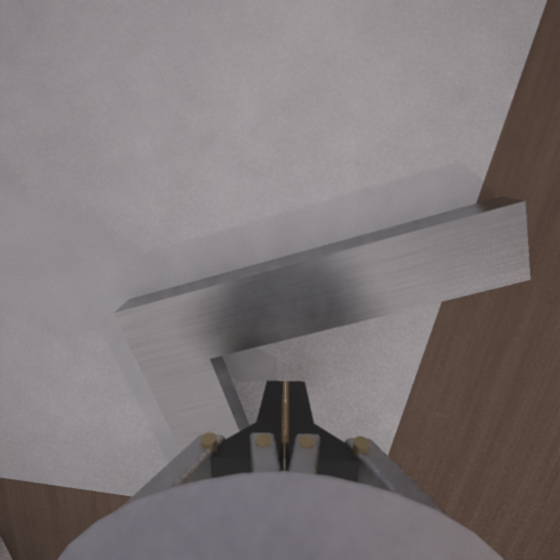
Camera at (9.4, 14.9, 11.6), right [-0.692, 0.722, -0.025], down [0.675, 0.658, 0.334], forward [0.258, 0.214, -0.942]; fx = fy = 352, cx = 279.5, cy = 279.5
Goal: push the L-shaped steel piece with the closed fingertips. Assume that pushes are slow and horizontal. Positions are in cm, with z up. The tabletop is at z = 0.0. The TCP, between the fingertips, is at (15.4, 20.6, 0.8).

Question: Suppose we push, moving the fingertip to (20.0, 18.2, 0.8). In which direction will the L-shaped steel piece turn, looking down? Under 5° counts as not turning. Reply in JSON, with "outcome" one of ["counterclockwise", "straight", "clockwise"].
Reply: {"outcome": "clockwise"}

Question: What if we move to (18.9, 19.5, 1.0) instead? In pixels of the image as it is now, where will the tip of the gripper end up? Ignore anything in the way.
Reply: (201, 433)
